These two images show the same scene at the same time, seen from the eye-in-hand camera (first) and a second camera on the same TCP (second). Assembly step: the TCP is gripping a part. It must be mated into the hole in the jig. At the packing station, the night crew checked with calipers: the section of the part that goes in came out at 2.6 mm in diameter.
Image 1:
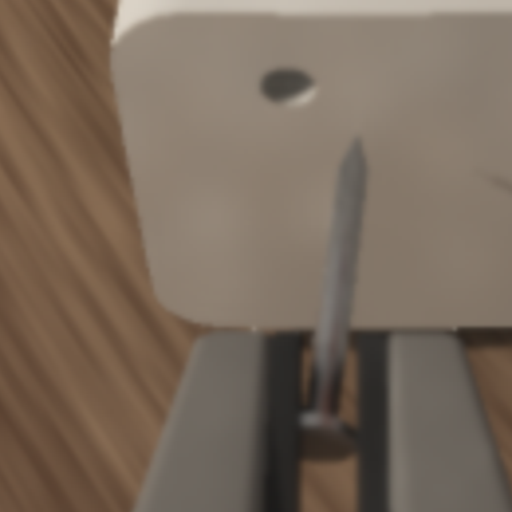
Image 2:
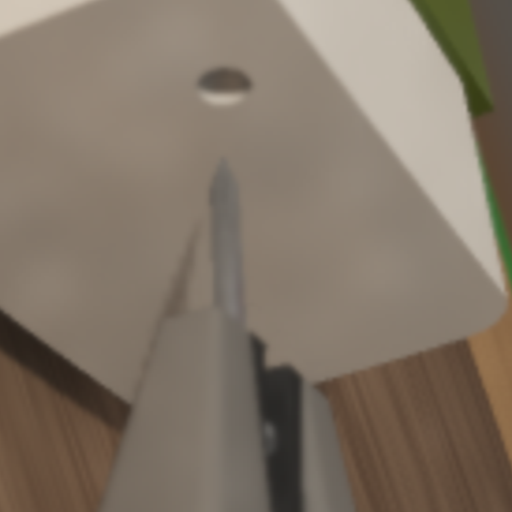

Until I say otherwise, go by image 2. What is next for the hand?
Swing the part's rear end 6 deg further from the camera, pivoting on its tip. Shift the part 6.9 mm nearer to the camera. Then push it straight in.
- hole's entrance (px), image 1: (287, 87)
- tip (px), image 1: (357, 137)
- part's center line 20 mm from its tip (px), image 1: (332, 327)
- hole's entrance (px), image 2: (224, 85)
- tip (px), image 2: (223, 157)
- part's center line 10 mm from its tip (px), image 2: (226, 241)
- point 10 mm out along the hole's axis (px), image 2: (228, 176)
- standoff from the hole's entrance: 2.7 mm
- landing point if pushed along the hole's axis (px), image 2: (222, 134)
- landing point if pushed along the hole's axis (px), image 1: (357, 113)
